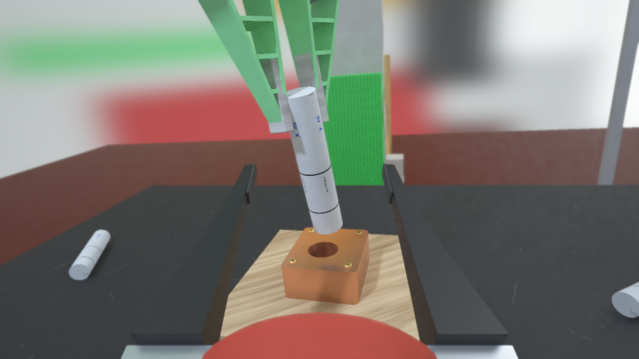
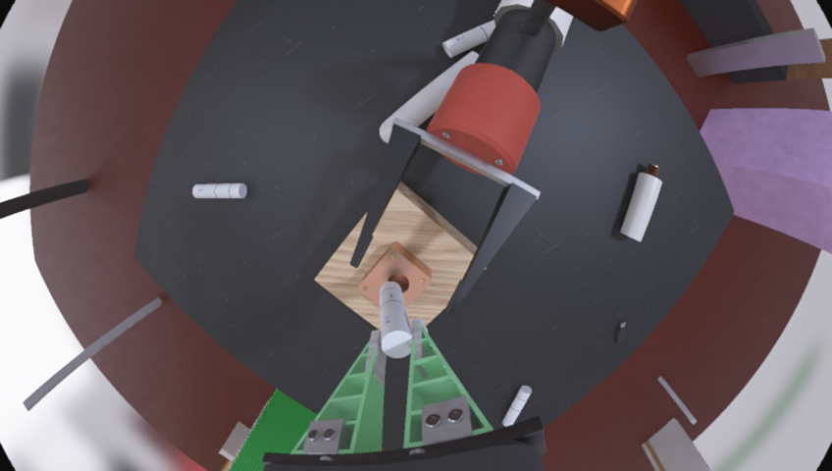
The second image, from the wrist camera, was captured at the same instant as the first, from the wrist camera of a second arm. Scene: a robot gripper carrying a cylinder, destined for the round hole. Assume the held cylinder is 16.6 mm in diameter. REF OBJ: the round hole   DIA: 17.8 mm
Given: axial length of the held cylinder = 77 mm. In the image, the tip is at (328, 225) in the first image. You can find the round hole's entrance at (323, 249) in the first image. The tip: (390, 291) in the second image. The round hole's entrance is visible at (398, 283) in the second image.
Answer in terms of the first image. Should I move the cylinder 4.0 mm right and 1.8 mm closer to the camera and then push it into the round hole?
Not yet. That move goes the wrong way. Tilt the cylinder's tail end 7° right and 10° farther from the camera, pivoting on its tip. Move the cylinder 4.0 mm left and 1.8 mm closer to the camera. Then guide it straight in.

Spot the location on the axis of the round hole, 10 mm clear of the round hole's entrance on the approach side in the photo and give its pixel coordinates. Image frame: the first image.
(321, 233)

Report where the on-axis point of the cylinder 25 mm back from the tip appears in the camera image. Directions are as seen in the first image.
(319, 187)

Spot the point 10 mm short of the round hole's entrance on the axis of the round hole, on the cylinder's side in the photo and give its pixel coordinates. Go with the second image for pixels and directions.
(396, 289)

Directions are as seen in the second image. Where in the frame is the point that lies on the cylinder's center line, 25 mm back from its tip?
(392, 304)

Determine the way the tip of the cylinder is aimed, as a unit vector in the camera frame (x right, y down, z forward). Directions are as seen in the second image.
[-0.13, -0.17, 0.98]

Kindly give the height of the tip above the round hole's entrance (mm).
14.1

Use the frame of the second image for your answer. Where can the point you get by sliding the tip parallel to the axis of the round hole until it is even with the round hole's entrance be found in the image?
(392, 283)

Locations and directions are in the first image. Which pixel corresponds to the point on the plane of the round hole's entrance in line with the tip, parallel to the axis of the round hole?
(329, 247)
